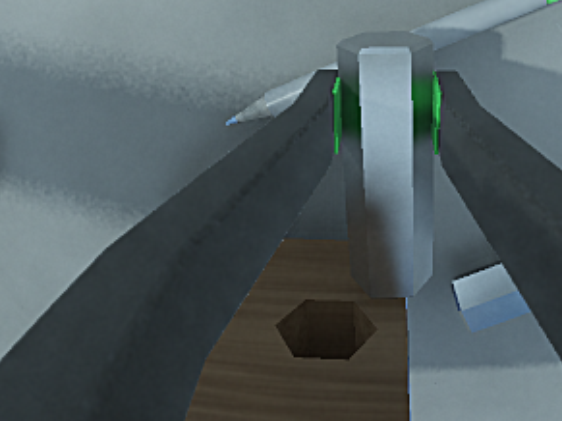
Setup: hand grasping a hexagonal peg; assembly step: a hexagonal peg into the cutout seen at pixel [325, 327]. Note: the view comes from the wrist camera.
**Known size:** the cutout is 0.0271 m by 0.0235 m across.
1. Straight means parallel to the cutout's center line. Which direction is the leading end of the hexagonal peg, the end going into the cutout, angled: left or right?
right
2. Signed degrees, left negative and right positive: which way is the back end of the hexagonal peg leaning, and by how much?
-2°
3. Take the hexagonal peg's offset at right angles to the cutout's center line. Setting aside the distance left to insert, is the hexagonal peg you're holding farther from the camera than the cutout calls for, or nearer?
Farther
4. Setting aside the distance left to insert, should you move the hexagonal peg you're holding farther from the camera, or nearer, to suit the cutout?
Nearer
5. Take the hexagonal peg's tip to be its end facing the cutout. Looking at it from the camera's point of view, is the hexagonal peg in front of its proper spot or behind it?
behind
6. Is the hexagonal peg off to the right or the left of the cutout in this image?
The right
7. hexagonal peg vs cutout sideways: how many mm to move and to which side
18.3 mm, left
